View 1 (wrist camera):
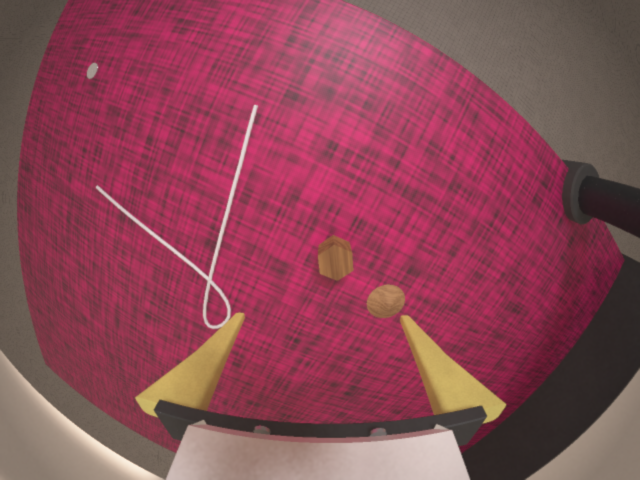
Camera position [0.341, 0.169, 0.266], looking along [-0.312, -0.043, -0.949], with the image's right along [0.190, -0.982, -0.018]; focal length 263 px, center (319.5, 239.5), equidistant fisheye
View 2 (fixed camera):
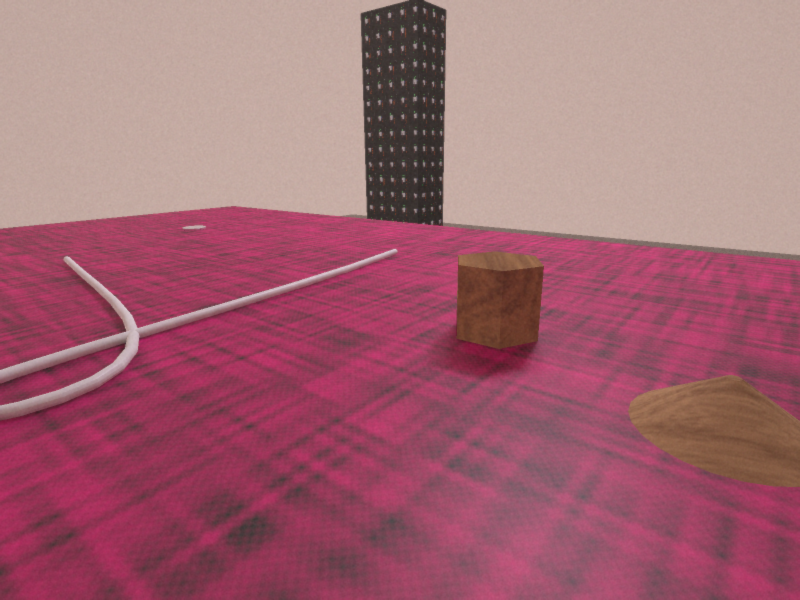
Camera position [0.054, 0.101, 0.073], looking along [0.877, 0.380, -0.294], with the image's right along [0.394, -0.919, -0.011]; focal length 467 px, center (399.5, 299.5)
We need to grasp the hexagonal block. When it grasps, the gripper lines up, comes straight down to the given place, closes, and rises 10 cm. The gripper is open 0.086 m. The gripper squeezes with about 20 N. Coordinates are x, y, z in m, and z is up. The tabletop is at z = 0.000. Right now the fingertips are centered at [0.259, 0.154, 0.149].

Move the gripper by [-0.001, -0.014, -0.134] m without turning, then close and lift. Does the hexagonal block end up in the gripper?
No
